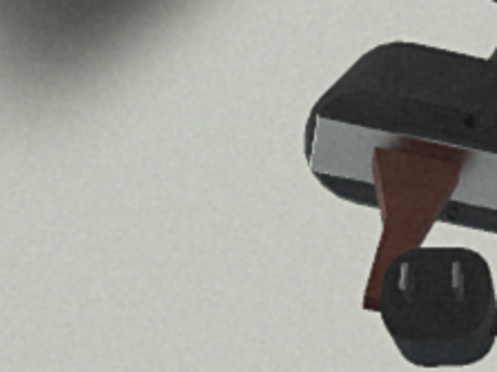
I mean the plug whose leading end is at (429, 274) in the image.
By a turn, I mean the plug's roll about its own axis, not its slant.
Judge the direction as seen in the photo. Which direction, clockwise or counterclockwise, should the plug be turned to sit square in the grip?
clockwise
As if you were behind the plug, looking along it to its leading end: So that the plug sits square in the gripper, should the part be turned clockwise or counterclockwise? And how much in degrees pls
counterclockwise, 13°
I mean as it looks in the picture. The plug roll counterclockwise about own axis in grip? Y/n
yes
